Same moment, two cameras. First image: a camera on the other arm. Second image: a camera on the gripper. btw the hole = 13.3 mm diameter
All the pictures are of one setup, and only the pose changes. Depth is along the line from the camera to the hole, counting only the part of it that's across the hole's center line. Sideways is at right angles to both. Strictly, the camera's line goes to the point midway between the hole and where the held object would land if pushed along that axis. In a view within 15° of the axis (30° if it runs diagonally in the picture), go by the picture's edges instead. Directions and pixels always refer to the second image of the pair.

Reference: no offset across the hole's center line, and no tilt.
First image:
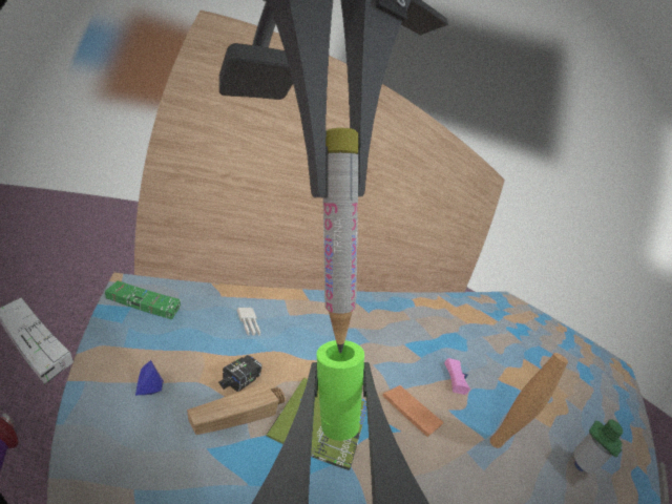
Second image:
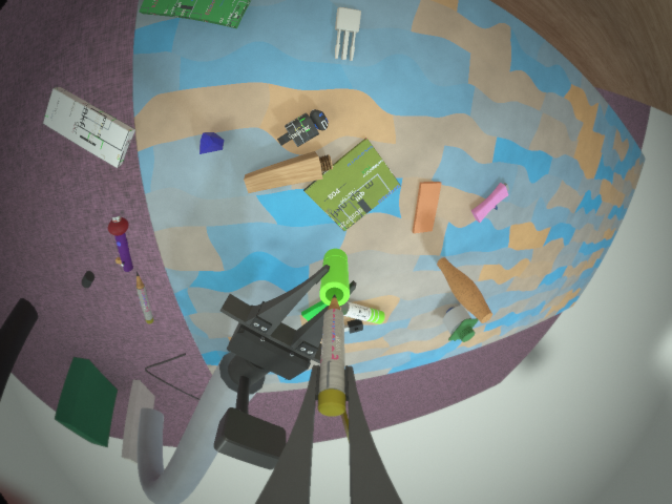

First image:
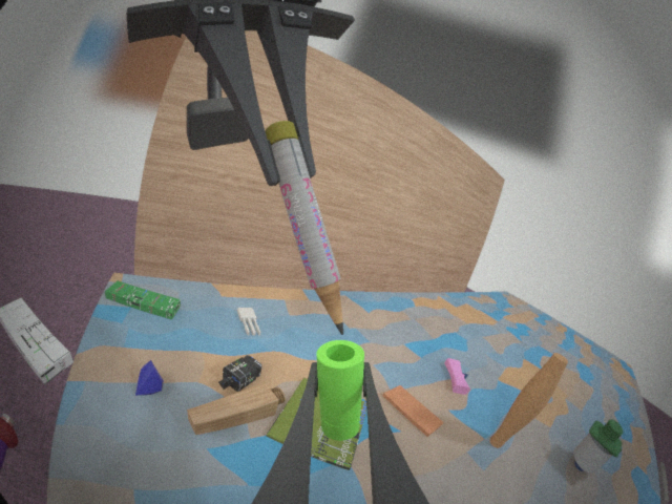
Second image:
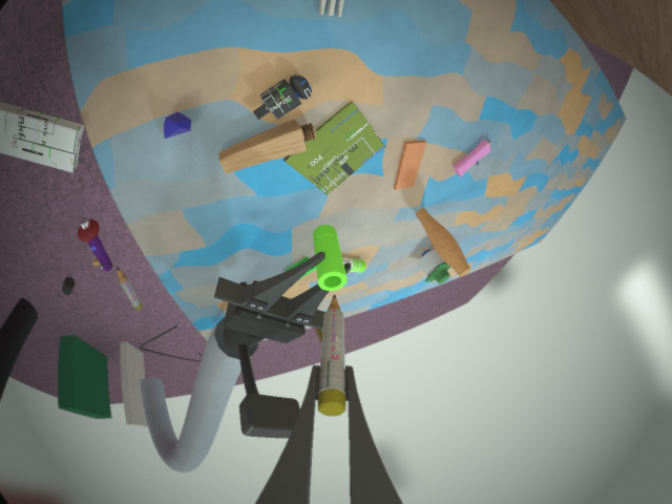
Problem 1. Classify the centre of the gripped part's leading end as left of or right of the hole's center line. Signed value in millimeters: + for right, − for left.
-0.3
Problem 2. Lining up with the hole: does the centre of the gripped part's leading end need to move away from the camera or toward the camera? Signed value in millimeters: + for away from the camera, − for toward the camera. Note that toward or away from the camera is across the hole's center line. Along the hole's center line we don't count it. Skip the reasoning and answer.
-1.7
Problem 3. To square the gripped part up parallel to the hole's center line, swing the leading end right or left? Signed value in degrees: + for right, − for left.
-6
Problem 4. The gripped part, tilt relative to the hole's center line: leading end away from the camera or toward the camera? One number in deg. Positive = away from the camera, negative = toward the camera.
+18
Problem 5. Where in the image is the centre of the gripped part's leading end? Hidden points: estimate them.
(334, 295)
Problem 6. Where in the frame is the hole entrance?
(332, 281)
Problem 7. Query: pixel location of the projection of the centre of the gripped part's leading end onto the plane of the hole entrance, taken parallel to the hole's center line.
(332, 283)

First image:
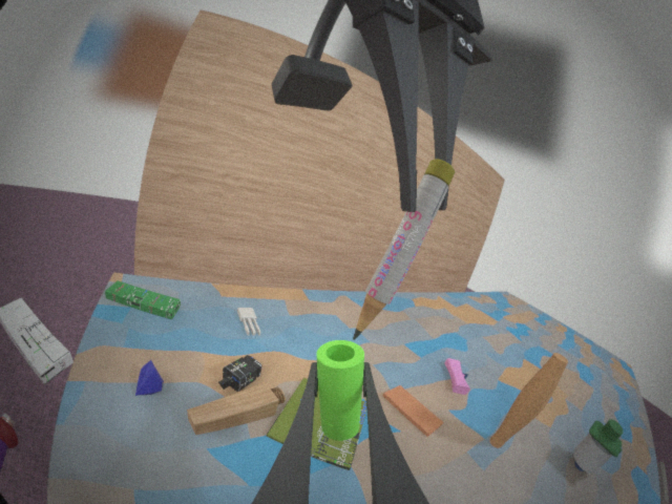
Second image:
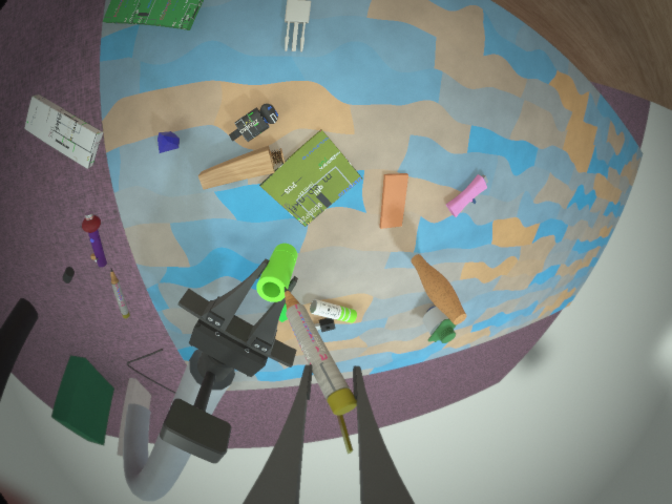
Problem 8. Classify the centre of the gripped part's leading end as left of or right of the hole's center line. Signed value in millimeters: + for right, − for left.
+8.2
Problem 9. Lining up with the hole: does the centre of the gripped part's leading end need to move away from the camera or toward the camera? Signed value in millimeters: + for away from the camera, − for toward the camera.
+7.2
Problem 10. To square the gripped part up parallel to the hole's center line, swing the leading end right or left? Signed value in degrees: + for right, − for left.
+28
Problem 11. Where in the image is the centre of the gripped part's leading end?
(284, 287)
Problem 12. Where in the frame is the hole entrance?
(271, 290)
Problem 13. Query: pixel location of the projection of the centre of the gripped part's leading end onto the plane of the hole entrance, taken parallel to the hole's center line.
(285, 286)

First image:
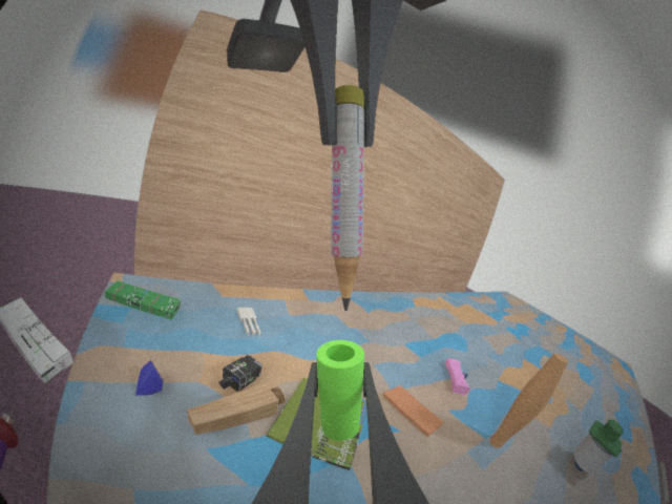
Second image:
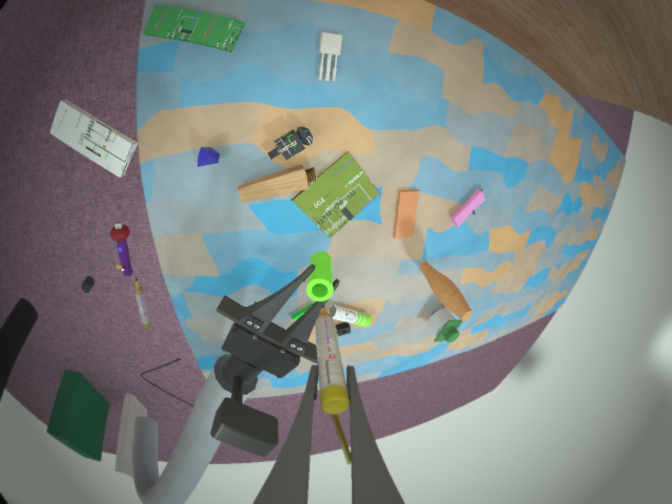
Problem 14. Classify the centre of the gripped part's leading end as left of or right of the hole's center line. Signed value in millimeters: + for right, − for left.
+2.8
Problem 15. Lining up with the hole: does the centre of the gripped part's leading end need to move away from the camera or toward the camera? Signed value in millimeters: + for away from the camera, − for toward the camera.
0.0
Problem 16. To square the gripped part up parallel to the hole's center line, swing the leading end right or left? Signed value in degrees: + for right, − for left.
+4
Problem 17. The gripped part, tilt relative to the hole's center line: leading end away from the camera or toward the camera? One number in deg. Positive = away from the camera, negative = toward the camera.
+5
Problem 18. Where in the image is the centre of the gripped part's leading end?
(322, 305)
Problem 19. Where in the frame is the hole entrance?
(319, 290)
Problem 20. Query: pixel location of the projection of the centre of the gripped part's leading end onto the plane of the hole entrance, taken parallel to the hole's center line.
(323, 290)

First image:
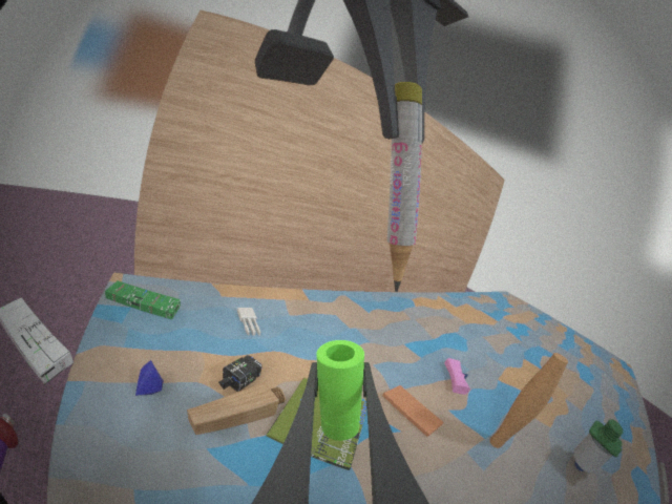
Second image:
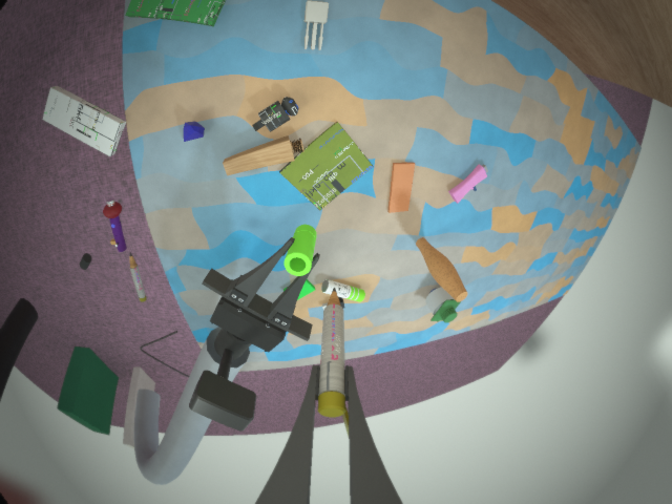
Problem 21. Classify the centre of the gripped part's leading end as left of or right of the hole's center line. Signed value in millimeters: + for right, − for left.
+29.6
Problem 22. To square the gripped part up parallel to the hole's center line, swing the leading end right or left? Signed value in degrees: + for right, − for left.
0
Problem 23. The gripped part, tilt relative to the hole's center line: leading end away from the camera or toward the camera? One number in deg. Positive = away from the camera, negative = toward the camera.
-2
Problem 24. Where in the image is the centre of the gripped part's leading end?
(334, 288)
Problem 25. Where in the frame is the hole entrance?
(297, 264)
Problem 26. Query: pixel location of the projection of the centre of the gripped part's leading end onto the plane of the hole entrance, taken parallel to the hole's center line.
(334, 269)
